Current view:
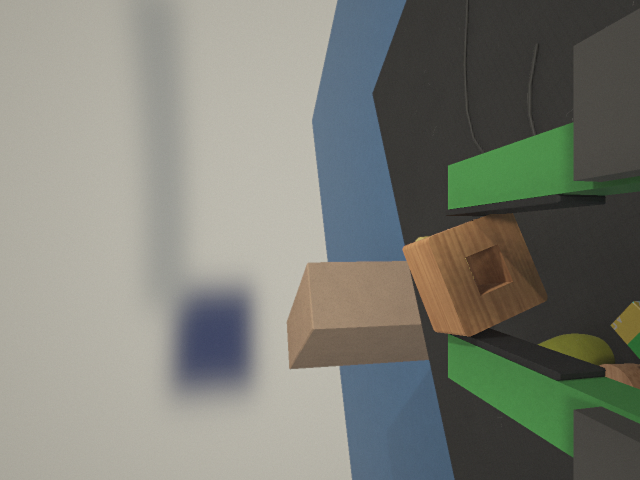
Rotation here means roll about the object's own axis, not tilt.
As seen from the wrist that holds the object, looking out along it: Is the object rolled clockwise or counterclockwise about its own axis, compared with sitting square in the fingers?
Counterclockwise

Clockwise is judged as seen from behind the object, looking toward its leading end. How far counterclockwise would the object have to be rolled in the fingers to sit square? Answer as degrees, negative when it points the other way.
-19

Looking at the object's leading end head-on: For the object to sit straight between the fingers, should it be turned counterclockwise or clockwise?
Counterclockwise

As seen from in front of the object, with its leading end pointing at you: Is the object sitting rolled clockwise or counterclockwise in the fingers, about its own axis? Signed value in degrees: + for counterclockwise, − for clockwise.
-19
